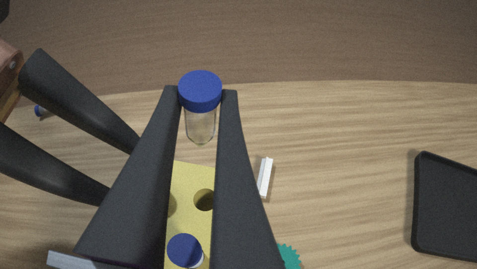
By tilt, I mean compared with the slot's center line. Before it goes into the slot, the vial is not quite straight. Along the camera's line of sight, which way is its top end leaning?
Toward the camera

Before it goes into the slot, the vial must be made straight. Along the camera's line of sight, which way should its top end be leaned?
Away from the camera

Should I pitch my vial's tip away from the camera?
No.

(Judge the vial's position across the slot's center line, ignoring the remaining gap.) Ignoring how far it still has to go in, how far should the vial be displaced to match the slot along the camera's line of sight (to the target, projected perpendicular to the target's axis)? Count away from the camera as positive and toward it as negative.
-16.0 mm

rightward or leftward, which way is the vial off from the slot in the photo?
rightward

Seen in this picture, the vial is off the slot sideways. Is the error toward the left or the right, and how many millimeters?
Toward the right, 5.6 mm

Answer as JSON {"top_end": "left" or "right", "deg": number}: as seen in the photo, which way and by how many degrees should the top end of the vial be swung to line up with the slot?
{"top_end": "left", "deg": 5}
